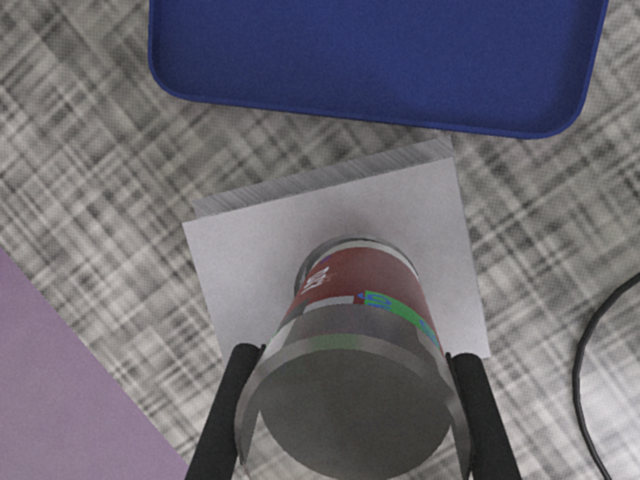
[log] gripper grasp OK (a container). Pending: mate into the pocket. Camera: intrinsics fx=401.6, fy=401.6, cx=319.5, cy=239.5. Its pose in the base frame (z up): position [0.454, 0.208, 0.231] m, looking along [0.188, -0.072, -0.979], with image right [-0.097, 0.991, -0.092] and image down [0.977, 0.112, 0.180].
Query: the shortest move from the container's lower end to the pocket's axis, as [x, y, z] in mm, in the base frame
[0.9, -2.1, 0.0]
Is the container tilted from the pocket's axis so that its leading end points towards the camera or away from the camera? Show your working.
Leading end at (362, 295)
50 mm back along its center line: (356, 357)
If it were straight, that would be at (364, 353)
The difference has a component of 4.5 px away from the camera
At about 3.38 px/mm, that's 4.5 / 3.38 = 1.3 mm
Its back end leans asin(1.3 / 50) = 1° that way, so its leading end points towards the camera
Answer: Towards
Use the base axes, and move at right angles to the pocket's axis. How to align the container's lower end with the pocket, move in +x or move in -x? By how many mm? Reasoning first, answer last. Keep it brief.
Move right ≈ -2.2 mm, along [-0.13, 0.99, 0.00]
Move away from the camera ≈ 0.6 mm, along [0.99, 0.13, 0.00]
x: -2.2 × -0.13 + 0.6 × 0.99 = 0.9 mm
Answer: 0.9 mm +x
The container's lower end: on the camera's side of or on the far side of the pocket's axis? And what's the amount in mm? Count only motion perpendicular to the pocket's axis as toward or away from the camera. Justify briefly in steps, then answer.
Leading end at (362, 295), pocket at (356, 296)
Gap along the axis ≈ 1.2 mm
Pushed straight in, it lands at (362, 294)
Its miss has a component of 1.4 px towards the camera
Scale that way ≈ 2.4 px/mm
Offset = 1.4 / 2.4 = 0.6 mm
Answer: 0.6 mm to the camera's side
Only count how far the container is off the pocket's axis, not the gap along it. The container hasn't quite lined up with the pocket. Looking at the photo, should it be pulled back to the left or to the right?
It should be pulled back to the left.
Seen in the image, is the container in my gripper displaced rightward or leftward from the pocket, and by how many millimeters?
Rightward, 2.2 mm
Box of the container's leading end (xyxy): [310, 244, 415, 344]
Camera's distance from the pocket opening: 16.3 cm
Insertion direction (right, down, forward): [0.09, -0.18, 0.98]
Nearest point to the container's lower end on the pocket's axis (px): (356, 297)
